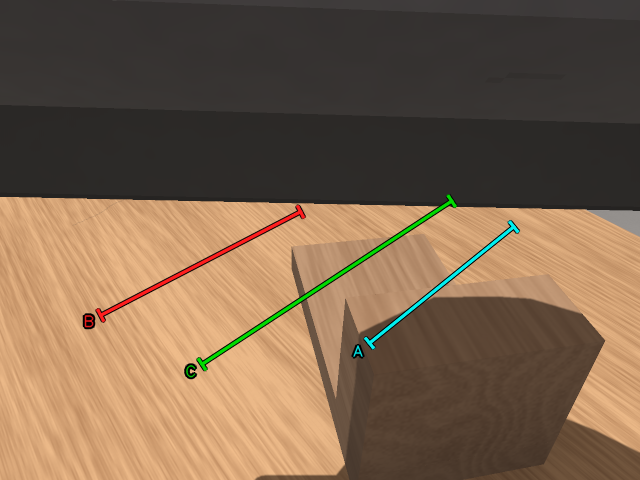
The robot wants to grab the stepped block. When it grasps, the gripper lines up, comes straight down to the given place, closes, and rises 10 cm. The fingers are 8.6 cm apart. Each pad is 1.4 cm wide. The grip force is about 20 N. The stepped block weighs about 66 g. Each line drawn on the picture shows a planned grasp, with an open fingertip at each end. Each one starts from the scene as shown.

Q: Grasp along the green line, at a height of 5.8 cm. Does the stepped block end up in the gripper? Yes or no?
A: No

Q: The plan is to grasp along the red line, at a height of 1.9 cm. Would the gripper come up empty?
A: Yes
